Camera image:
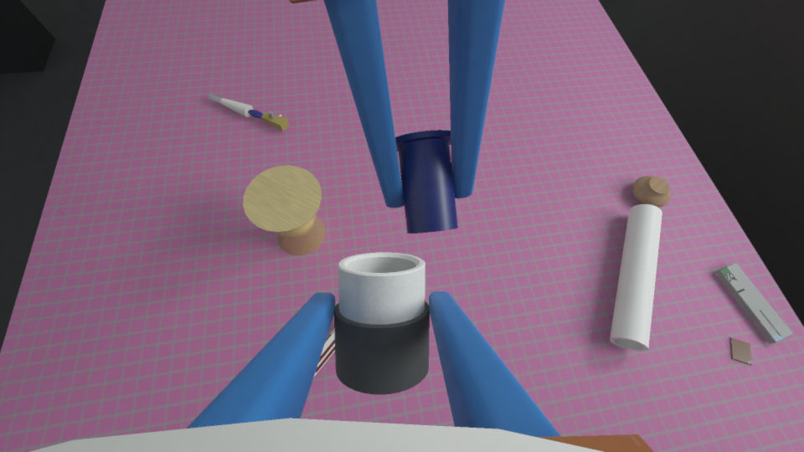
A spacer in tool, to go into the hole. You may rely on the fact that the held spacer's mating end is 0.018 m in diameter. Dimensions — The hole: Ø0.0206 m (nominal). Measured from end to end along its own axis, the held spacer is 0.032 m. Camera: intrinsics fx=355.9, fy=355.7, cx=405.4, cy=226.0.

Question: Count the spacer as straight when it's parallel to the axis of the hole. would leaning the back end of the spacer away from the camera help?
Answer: no
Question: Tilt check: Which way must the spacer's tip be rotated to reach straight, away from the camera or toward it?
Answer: The tip must be rotated 7° away from the camera.
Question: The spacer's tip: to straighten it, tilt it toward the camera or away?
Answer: Away, by 7°.
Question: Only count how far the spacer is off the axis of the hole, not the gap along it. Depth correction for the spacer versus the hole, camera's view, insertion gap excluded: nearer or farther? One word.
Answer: nearer
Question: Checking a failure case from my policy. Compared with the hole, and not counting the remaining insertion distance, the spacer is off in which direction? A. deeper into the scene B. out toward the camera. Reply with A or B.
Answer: A
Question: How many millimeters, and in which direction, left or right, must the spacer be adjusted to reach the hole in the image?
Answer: 16.3 mm, left
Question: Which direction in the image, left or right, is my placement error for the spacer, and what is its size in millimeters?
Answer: Right, 16.3 mm
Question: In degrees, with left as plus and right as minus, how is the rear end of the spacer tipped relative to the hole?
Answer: +7°
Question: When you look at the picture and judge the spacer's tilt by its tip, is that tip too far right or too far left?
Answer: The tip is too far right.
